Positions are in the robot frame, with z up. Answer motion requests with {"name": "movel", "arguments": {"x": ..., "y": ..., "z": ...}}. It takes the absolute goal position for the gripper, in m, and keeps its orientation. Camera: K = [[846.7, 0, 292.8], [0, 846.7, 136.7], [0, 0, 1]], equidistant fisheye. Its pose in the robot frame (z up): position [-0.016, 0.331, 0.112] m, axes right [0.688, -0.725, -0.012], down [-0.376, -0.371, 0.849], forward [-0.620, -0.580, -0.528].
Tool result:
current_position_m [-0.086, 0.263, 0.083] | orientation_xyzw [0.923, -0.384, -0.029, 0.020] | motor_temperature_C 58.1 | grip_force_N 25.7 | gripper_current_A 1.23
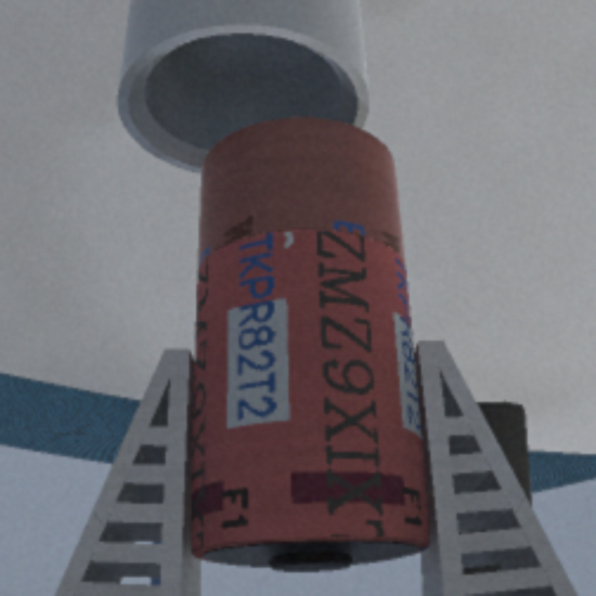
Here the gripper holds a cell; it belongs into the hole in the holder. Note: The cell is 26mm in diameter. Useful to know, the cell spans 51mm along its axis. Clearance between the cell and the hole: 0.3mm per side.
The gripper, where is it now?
[-0.086, 0.263, 0.083]

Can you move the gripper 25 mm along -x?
{"name": "movel", "arguments": {"x": -0.111, "y": 0.263, "z": 0.083}}

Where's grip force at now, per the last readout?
25.7 N

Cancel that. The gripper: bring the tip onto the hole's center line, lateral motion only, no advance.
{"name": "movel", "arguments": {"x": -0.087, "y": 0.272, "z": 0.083}}
